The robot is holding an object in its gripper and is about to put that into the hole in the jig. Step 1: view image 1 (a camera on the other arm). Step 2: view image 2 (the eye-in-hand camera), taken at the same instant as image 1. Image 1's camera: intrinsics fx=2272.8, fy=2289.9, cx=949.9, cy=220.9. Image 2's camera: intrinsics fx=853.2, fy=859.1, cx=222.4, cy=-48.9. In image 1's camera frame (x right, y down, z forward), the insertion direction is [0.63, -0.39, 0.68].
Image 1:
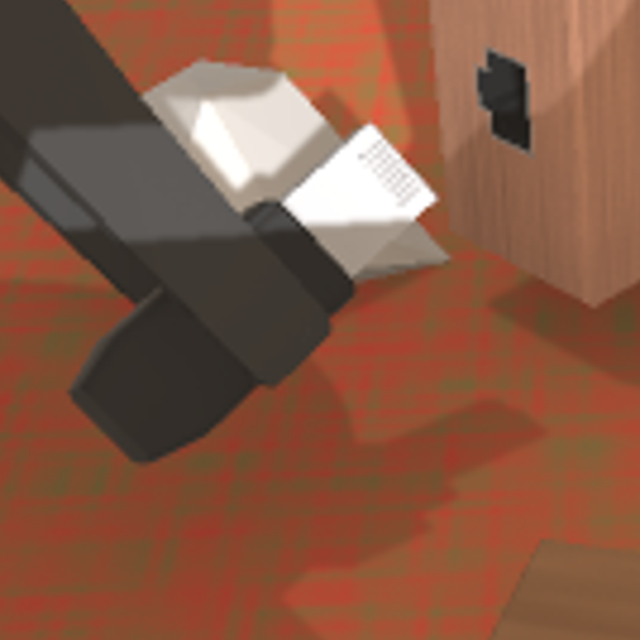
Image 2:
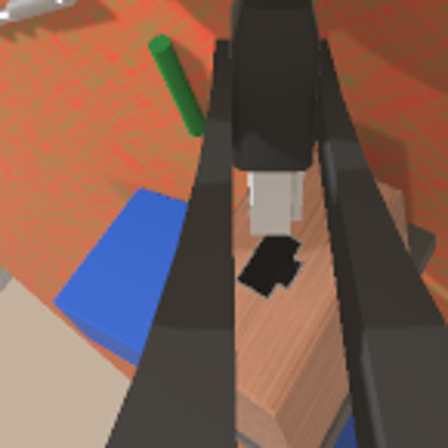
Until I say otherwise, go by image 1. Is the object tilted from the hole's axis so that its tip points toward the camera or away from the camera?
Toward
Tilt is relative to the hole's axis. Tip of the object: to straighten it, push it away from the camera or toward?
Away
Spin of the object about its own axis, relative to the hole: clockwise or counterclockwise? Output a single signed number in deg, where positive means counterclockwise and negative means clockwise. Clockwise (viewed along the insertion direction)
36
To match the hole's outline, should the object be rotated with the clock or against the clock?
with
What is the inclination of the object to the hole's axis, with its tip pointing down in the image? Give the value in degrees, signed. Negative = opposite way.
-16
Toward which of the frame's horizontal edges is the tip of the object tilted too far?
Toward the top edge
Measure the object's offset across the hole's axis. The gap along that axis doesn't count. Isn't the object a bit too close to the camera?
No
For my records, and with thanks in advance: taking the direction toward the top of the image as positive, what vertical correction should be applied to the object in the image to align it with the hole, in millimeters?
+1 mm
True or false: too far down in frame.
True
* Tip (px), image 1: (396, 163)
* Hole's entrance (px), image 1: (509, 101)
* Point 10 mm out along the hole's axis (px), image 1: (446, 131)
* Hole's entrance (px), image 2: (269, 261)
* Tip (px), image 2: (268, 211)
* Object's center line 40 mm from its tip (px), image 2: (274, 14)
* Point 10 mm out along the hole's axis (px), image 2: (260, 235)
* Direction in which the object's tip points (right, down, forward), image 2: [0.00, 0.89, 0.46]
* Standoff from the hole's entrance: 16 mm
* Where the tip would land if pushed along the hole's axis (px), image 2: (283, 255)
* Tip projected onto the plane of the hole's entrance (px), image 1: (501, 113)
